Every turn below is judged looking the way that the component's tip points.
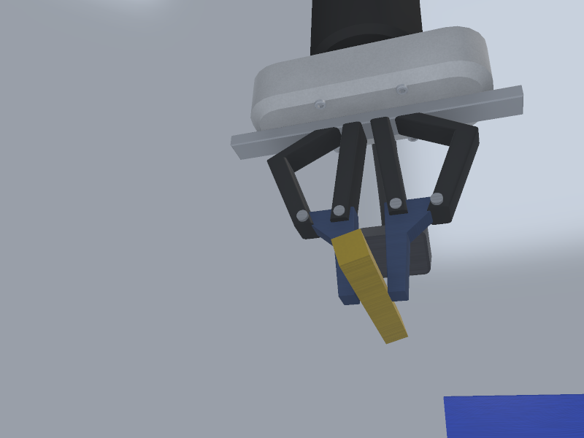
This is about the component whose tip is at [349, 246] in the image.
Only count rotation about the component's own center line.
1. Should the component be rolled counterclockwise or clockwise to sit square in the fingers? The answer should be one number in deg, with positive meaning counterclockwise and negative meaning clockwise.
16

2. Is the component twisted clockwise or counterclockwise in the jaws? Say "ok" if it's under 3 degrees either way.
clockwise
